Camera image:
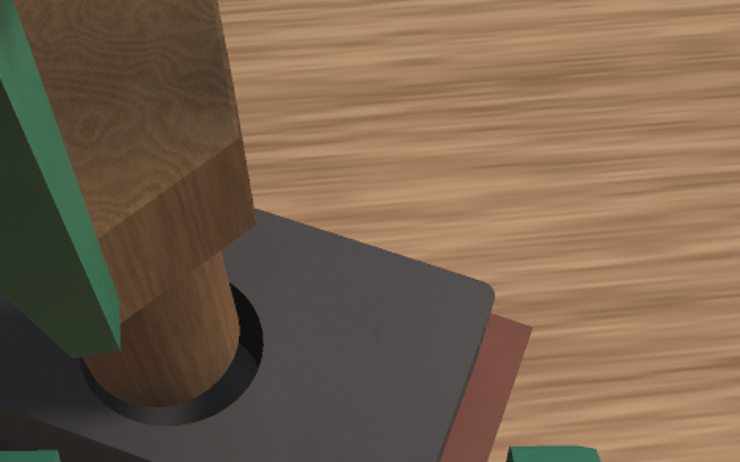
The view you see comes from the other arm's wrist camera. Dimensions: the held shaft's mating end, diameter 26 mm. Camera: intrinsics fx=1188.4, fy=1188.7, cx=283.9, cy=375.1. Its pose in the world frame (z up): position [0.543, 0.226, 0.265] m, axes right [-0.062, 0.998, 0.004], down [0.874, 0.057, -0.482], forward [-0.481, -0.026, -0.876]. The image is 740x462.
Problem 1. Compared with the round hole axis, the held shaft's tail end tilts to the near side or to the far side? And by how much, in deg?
4° to the near side
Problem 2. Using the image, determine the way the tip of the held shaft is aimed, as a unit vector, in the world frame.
[-0.08, 0.08, -0.99]
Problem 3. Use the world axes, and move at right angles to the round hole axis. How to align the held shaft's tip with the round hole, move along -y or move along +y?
+y
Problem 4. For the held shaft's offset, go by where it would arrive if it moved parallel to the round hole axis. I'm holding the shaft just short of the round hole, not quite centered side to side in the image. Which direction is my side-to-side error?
Leftward.
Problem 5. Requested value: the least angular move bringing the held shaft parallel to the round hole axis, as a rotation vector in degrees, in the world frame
[-5, -5, 0]
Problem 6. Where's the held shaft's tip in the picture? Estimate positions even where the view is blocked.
(161, 334)
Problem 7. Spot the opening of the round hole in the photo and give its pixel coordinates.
(171, 343)
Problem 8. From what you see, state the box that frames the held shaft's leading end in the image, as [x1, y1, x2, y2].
[83, 265, 239, 407]
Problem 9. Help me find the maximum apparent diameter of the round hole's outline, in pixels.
185
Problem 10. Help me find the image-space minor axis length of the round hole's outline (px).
158
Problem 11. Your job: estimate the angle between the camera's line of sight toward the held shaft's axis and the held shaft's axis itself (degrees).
28
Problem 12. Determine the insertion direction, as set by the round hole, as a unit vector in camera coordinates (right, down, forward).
[0.00, 0.48, 0.88]
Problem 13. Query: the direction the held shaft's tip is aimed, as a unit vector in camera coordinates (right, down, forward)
[0.08, 0.41, 0.91]
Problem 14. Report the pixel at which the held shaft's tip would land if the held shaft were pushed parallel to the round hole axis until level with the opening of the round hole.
(162, 342)
